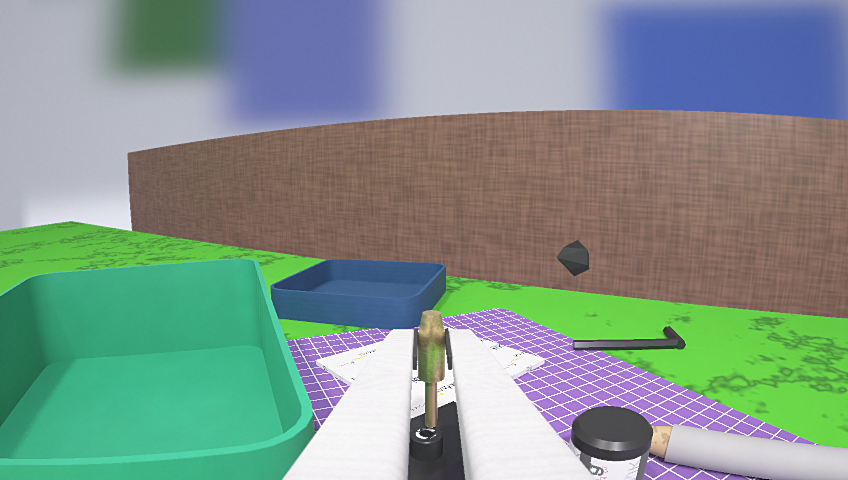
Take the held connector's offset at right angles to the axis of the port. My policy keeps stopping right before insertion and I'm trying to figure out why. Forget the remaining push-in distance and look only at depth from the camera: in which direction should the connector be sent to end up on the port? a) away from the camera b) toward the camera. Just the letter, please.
b
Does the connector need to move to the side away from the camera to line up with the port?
No
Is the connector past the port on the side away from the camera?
Yes
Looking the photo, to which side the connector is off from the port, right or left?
Right
